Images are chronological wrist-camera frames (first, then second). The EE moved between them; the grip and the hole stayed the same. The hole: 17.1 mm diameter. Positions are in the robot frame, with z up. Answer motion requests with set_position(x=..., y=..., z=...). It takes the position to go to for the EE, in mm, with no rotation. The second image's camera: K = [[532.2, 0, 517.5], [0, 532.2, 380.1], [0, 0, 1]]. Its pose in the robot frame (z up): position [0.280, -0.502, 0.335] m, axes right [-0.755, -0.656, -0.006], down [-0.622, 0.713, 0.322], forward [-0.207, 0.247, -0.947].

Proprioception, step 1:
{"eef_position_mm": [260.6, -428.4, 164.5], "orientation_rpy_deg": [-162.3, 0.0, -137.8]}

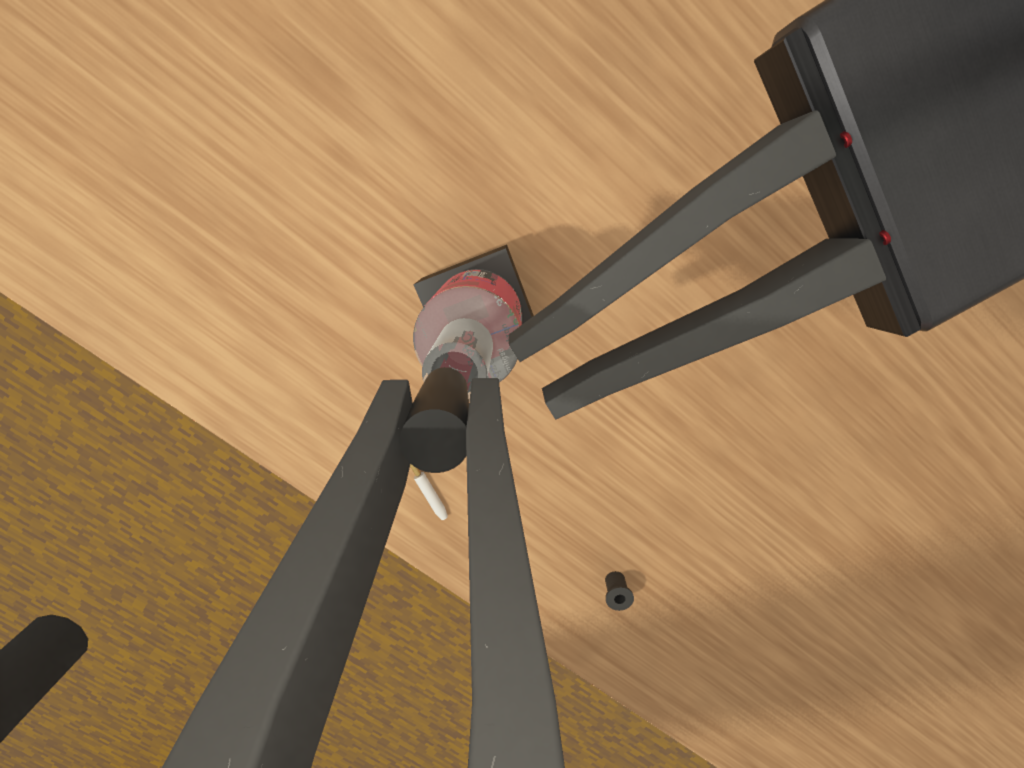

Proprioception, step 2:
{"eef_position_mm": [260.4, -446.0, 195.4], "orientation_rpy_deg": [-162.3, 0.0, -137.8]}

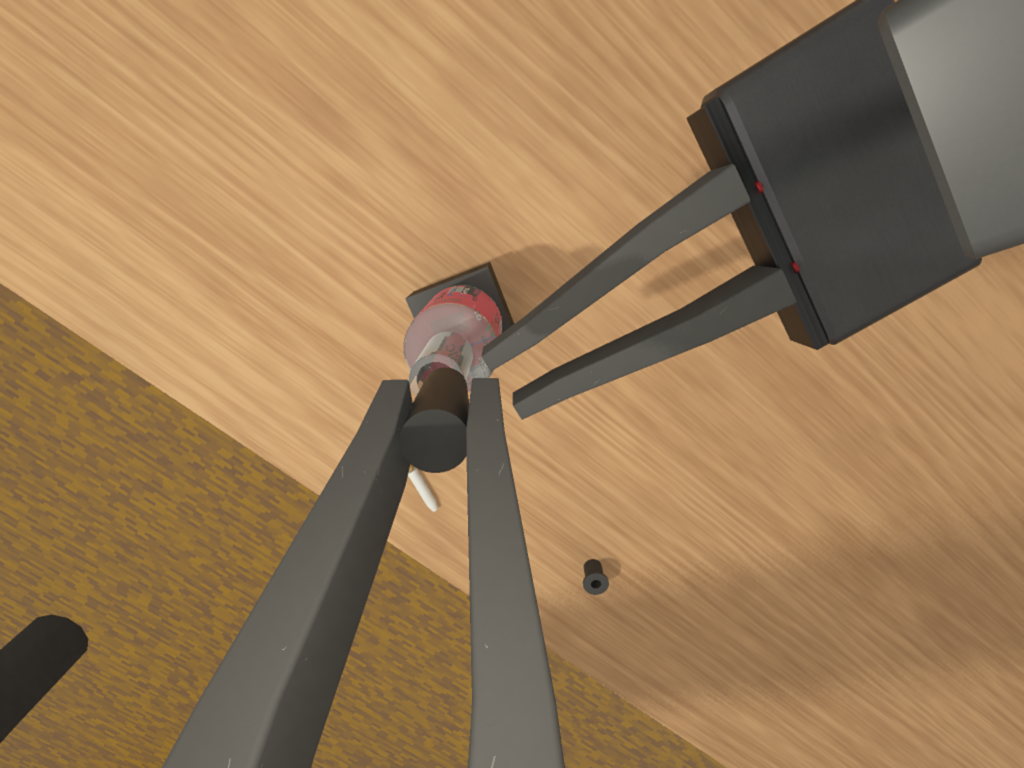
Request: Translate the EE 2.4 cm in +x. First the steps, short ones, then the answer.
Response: Now at [260.4, -446.0, 195.4]
Move by [24.0, 0.0, 0.0]
x: 260.4 + 24.0 = 284.4
y: -446.0 + 0.0 = -446.0
z: 195.4 + 0.0 = 195.4
=> set_position(x=284.4, y=-446.0, z=195.4)
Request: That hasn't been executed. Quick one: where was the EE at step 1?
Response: [260.6, -428.4, 164.5]
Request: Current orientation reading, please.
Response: [-162.3, 0.0, -137.8]
